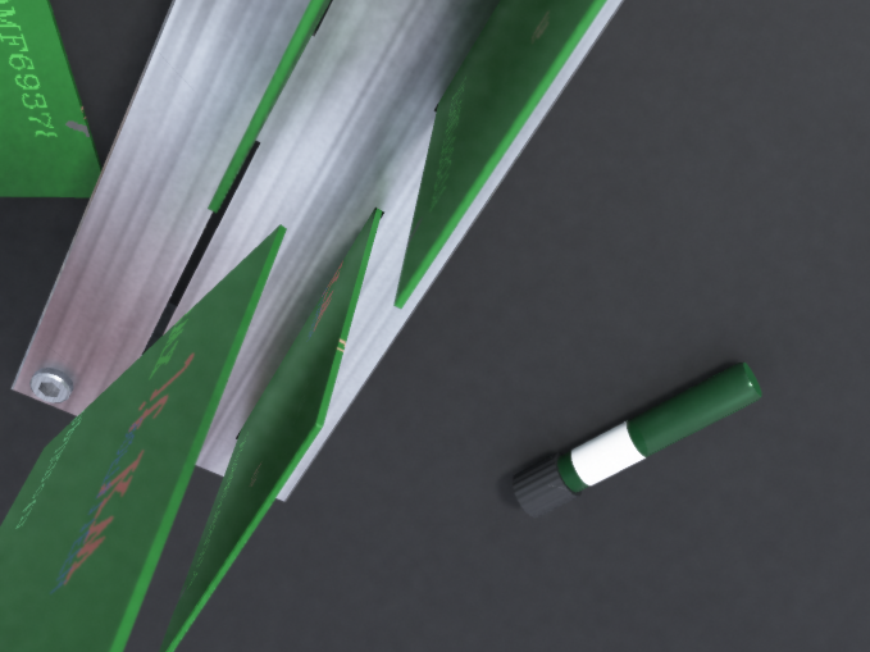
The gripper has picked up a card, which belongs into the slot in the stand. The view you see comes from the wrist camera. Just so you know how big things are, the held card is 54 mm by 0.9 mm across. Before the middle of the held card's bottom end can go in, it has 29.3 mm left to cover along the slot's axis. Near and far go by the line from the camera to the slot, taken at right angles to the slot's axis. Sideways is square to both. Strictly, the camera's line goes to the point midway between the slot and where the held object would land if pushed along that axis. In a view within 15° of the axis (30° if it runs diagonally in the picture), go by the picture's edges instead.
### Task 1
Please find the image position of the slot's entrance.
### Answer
(186, 277)

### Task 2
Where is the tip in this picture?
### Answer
(156, 346)

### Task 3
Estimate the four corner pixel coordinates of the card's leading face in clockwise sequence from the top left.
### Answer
(50, 441), (273, 229), (280, 234), (56, 445)

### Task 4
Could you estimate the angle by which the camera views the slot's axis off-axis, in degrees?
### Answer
36.0 deg

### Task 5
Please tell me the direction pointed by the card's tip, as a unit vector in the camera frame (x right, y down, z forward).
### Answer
[-0.04, -0.68, 0.73]

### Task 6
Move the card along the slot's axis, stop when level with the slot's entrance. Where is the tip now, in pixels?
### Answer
(213, 236)

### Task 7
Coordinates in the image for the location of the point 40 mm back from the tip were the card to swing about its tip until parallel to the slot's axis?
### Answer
(37, 572)

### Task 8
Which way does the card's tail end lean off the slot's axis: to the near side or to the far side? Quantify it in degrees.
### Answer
Far side, 2.3 deg

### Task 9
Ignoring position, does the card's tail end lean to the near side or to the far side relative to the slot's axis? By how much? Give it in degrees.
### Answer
Far side, 2.3 deg

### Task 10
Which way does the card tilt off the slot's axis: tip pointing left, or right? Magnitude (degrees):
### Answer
Left, 0.9 deg

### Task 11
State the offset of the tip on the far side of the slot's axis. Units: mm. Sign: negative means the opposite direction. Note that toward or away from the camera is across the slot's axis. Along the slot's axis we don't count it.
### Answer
-9.1

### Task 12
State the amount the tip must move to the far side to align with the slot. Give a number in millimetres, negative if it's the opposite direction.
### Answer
9.1

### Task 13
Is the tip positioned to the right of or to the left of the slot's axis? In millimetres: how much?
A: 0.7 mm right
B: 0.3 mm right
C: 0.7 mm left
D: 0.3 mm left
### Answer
A

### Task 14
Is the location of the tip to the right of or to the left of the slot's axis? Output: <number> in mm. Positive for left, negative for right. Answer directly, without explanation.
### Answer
-0.7

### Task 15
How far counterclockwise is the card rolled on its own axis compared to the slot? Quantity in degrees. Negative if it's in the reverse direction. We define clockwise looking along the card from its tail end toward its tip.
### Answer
-14.0

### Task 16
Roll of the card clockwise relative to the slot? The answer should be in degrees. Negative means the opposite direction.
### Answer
14.0
